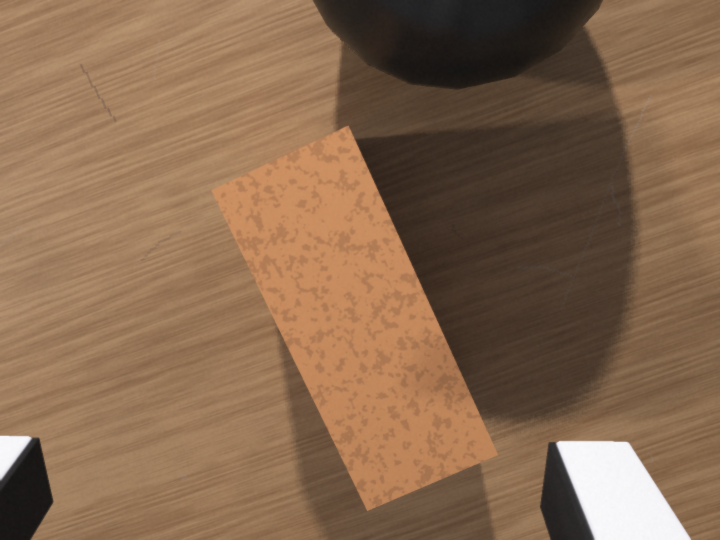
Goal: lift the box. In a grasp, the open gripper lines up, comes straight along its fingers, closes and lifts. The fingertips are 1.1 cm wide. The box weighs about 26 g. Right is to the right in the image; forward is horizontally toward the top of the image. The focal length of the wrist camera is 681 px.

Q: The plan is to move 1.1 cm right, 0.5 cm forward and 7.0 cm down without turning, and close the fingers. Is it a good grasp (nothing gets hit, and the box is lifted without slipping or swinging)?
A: Yes.

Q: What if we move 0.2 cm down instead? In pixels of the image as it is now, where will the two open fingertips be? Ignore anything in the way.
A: (52, 464) and (540, 469)

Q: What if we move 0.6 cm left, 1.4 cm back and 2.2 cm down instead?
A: (76, 488) and (470, 492)
